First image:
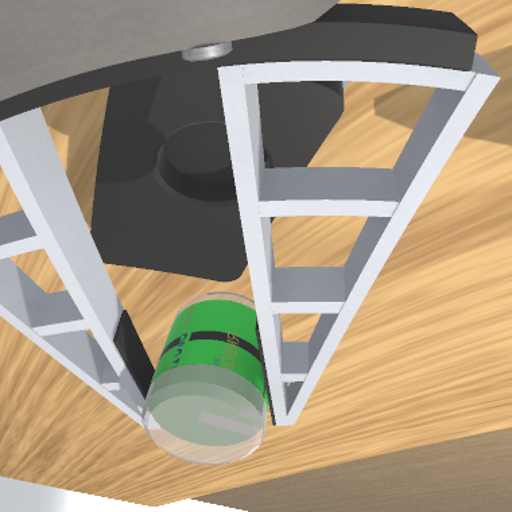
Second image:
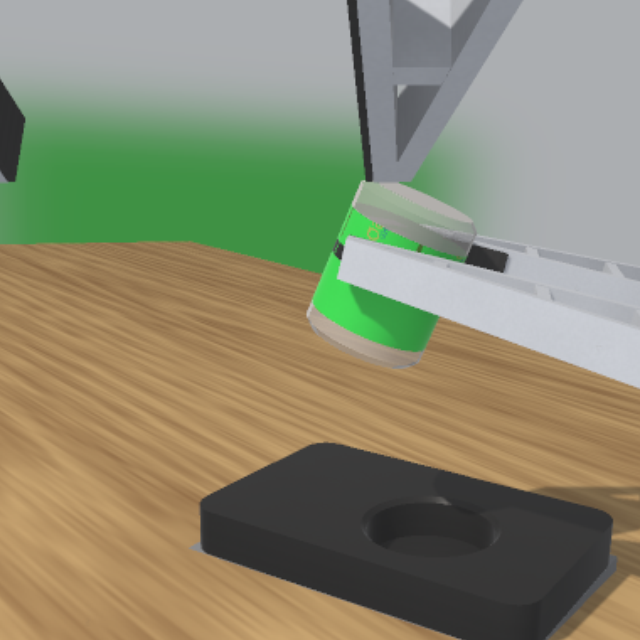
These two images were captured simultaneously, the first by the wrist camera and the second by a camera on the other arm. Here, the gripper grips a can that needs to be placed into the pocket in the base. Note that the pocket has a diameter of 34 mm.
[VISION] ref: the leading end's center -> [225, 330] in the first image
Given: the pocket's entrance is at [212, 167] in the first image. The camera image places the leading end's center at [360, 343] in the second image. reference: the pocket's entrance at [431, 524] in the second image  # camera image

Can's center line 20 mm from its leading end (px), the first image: [213, 379]
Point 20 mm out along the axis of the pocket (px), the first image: [203, 211]
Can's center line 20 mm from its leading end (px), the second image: [392, 269]
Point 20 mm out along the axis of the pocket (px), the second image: [434, 453]
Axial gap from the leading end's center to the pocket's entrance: 49.5 mm
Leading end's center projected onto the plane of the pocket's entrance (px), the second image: [356, 529]
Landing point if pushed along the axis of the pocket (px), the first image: [239, 206]

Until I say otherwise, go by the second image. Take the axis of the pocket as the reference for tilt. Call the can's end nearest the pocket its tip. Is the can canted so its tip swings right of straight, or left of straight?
Left

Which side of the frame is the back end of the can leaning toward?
Right

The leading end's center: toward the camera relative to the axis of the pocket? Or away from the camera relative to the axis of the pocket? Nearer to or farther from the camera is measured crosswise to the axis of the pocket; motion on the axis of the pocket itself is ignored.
Toward

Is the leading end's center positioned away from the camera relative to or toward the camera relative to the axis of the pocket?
Toward

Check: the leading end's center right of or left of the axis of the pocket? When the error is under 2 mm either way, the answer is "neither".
Left

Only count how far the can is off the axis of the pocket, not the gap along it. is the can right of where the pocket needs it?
no
